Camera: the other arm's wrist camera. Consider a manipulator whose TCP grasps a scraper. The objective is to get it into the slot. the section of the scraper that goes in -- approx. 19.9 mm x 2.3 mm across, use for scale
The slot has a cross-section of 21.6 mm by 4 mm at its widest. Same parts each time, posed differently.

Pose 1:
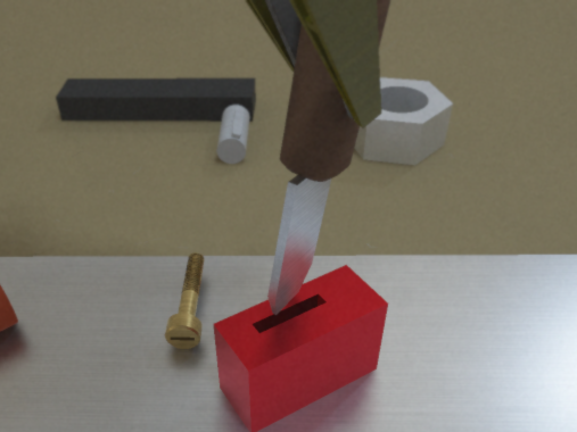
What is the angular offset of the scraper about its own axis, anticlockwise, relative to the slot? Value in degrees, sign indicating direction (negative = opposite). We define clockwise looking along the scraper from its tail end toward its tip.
27

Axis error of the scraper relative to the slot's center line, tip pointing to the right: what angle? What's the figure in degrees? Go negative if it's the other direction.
-8

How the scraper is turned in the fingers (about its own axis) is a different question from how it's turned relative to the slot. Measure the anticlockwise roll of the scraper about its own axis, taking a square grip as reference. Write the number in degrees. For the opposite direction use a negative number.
25

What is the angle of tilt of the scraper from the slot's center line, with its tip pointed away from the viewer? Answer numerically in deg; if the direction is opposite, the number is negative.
-5

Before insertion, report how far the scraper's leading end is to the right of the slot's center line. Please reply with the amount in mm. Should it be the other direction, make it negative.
-1.0
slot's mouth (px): [289, 313]
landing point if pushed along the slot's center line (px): [285, 308]

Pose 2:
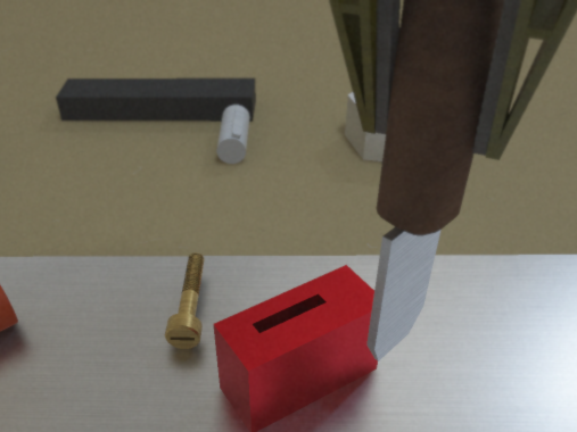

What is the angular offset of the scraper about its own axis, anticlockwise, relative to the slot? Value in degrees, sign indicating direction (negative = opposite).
14

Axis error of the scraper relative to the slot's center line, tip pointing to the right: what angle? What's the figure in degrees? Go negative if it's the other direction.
0

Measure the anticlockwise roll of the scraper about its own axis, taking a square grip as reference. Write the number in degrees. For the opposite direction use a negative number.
-19

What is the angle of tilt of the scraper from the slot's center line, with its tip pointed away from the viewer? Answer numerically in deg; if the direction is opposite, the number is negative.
0

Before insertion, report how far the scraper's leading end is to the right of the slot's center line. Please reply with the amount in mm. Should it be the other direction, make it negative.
27.0
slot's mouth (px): [289, 313]
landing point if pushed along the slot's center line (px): [391, 348]

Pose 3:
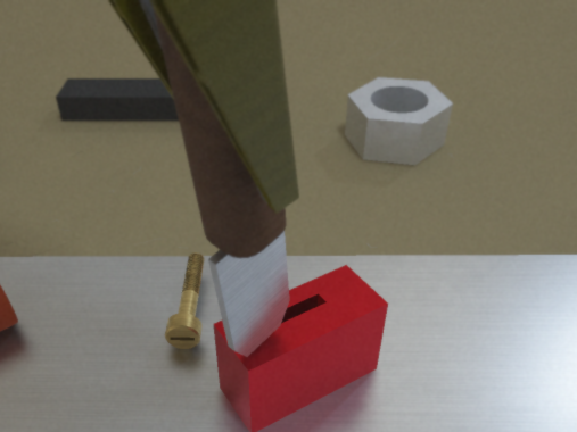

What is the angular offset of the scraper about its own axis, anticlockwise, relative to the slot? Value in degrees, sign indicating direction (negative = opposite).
15

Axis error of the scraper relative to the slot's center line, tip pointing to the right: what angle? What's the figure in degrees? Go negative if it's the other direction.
4

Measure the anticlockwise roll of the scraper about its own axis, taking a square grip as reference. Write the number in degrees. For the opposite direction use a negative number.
15

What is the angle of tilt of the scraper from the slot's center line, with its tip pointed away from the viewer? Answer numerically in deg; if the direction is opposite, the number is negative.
8

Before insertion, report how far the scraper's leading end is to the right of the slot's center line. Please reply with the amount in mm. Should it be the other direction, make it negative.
-7.3
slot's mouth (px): [289, 313]
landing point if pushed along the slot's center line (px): [262, 342]

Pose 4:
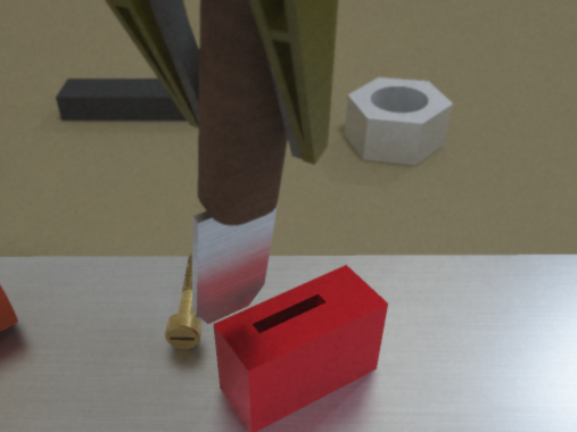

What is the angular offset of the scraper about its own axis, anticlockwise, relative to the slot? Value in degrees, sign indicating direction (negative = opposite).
1

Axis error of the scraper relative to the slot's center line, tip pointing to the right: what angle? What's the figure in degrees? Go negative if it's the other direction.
-6

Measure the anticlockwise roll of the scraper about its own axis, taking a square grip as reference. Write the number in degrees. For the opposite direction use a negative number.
-25

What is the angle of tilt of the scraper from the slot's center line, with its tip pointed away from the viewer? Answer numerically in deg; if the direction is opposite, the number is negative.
9

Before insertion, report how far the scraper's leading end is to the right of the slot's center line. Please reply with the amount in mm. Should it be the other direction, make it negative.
-16.6
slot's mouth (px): [289, 313]
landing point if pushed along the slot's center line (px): [228, 324]

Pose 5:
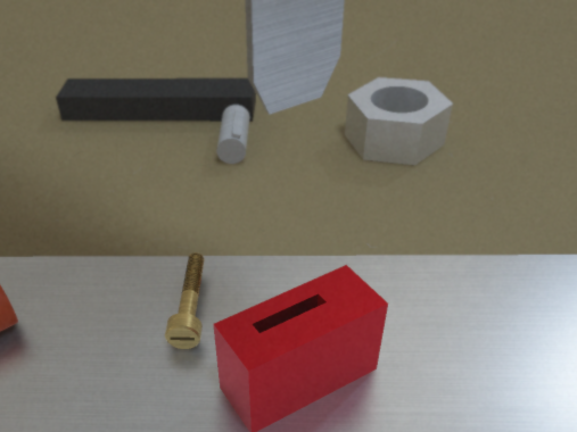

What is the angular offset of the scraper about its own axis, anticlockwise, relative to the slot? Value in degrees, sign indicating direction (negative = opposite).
0

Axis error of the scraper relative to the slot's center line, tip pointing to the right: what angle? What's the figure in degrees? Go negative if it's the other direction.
0

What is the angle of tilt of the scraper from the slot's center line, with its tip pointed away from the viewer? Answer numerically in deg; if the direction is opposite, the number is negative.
0

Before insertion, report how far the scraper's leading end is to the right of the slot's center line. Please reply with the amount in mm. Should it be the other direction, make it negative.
0.0
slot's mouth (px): [289, 313]
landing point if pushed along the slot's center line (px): [289, 313]

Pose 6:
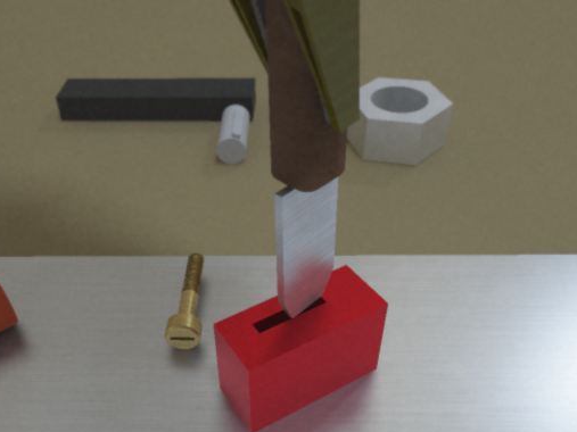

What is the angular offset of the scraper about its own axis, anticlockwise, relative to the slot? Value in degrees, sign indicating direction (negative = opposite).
15

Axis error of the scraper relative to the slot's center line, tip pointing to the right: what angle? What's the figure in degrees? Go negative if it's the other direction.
1

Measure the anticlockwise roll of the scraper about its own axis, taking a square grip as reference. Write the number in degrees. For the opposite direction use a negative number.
15

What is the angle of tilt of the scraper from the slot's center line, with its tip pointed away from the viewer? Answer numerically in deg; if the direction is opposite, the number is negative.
-2

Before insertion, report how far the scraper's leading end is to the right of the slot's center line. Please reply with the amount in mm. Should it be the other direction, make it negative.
4.4
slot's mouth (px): [289, 313]
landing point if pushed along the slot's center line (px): [306, 306]

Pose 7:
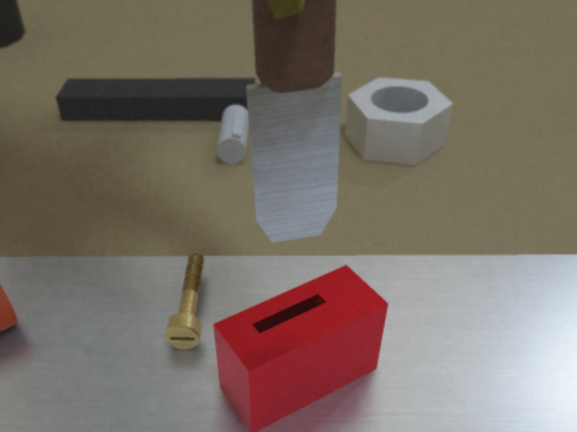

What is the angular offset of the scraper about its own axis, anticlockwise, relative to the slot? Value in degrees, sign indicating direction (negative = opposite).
-20

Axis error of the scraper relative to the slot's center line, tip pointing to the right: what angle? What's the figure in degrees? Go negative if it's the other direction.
2

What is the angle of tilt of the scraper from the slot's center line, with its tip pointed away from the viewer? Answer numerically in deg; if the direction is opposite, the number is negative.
-2

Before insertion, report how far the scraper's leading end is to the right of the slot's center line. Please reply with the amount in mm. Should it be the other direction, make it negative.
1.1
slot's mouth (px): [289, 313]
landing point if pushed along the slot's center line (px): [293, 299]

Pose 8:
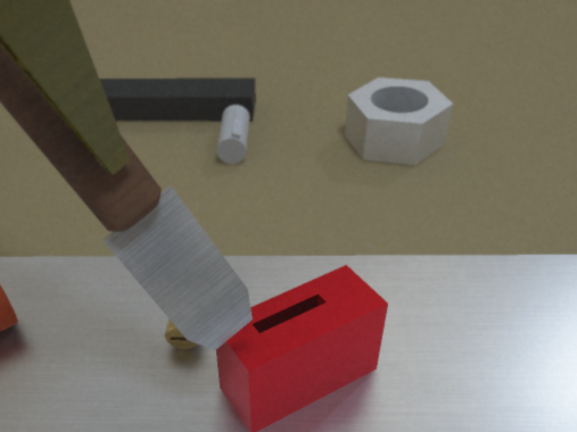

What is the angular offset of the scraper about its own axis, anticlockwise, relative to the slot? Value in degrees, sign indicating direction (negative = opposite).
-1

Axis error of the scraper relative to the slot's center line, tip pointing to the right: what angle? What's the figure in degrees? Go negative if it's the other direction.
29

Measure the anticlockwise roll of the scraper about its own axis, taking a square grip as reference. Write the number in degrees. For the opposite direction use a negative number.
-8

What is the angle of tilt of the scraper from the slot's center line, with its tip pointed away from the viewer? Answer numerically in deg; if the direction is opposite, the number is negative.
-10

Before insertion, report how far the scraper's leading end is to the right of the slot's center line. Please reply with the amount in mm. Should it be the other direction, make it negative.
-15.2
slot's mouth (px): [289, 313]
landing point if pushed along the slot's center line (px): [233, 340]
